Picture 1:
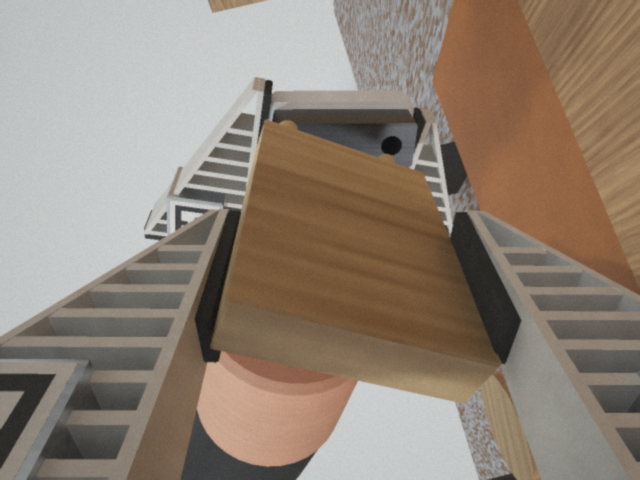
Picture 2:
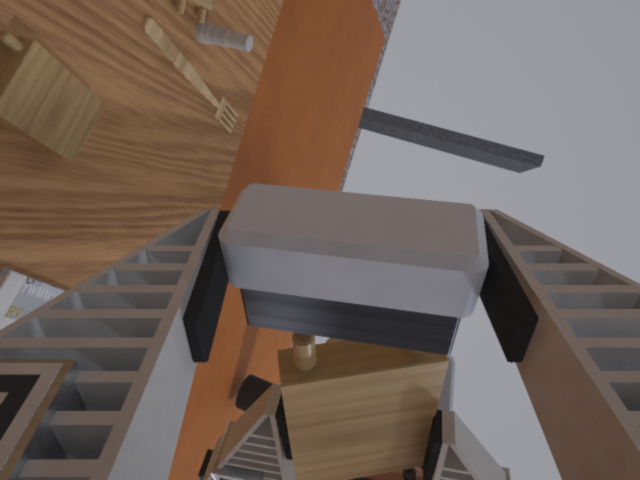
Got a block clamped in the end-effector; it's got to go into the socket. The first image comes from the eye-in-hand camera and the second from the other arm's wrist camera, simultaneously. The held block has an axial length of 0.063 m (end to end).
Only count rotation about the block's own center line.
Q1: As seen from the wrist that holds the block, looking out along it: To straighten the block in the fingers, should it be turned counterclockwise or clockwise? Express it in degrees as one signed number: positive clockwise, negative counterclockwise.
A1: -19.9
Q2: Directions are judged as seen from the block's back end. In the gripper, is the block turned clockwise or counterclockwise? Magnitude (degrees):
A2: 19.9 degrees clockwise
